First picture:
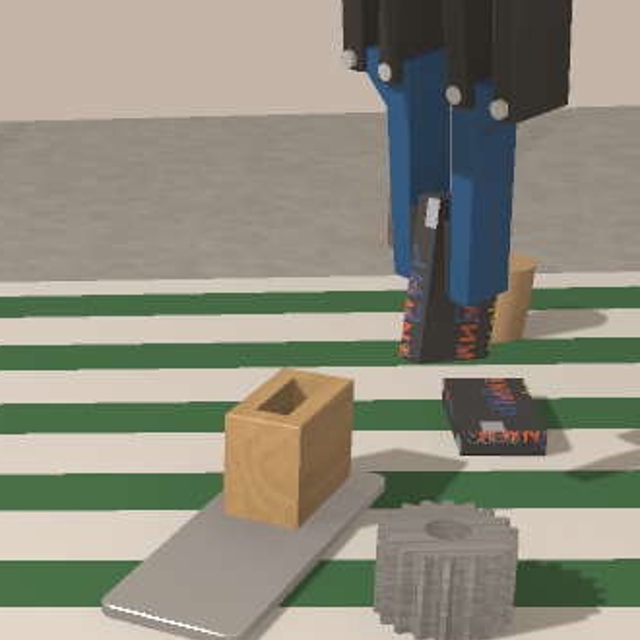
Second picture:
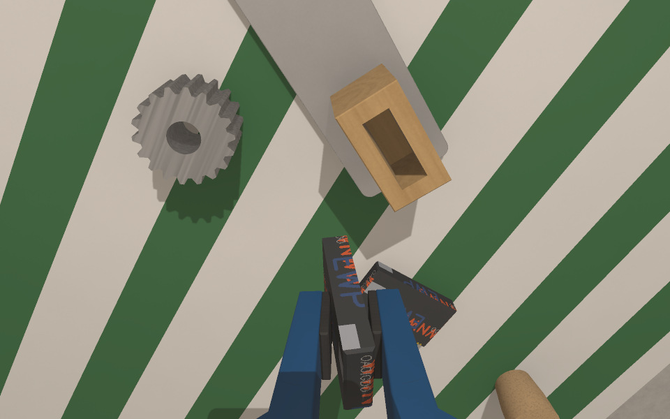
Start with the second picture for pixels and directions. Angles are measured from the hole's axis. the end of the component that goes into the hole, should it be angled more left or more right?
right
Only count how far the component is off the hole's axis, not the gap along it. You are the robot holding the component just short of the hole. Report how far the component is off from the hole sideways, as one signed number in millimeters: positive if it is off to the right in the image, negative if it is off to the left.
-28.5 mm
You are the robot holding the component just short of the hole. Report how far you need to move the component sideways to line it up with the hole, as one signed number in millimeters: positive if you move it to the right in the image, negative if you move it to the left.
+28.5 mm
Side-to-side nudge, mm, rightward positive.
28.5 mm
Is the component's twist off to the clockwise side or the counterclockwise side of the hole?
clockwise
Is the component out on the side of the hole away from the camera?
Yes
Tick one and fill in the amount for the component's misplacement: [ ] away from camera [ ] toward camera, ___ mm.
Away from camera, 29.4 mm
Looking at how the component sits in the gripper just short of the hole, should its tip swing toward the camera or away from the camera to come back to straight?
Its tip should swing 10° away from the camera.
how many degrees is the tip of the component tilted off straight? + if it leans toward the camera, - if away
+10°
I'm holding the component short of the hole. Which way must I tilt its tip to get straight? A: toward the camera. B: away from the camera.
B
